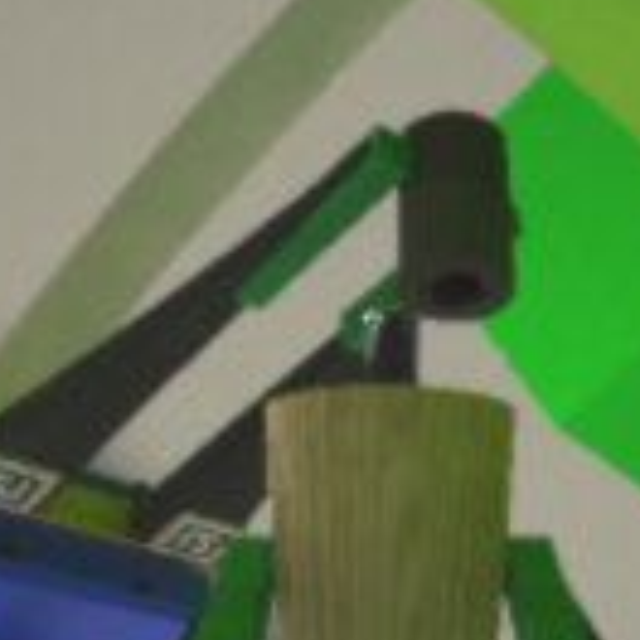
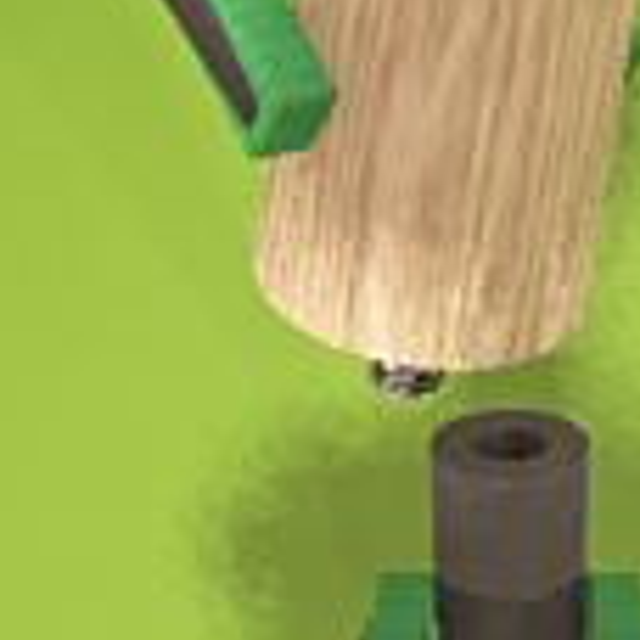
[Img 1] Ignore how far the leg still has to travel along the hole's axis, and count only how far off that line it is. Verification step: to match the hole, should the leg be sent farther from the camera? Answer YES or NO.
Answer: YES

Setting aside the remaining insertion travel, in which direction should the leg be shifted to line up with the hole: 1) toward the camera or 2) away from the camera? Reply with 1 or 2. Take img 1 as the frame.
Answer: 2

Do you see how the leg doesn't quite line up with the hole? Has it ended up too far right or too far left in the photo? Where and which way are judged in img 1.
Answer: It's ended up too far left.

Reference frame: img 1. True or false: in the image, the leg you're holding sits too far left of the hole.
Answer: True

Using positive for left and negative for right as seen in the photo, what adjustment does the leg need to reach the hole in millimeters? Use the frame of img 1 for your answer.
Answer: -9.1 mm

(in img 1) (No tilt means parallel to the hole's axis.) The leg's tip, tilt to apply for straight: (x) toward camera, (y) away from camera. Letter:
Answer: y
